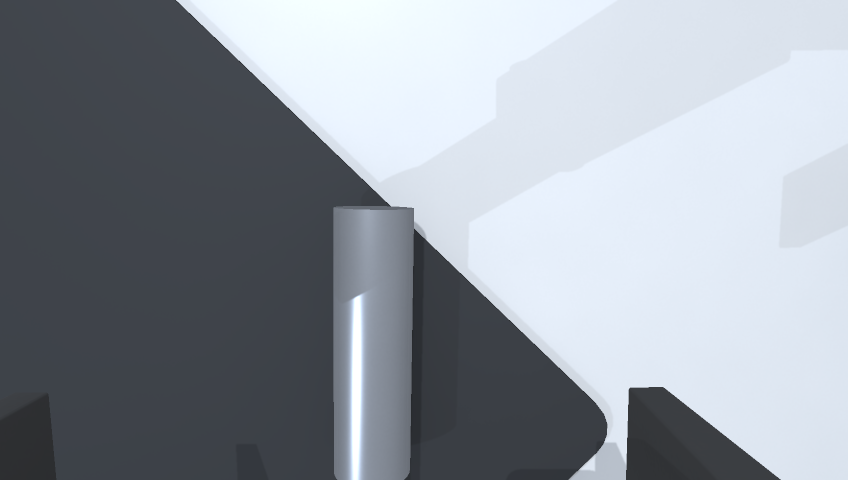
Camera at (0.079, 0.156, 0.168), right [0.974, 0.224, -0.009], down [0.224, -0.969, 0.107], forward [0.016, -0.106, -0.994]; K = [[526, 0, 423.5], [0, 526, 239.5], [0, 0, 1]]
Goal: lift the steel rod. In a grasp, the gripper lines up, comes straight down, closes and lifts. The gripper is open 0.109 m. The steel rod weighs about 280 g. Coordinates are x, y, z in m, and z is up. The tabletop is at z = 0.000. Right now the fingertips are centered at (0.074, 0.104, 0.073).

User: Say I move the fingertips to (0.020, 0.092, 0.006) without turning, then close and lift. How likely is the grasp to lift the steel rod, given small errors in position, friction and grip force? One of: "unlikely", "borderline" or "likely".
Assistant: unlikely
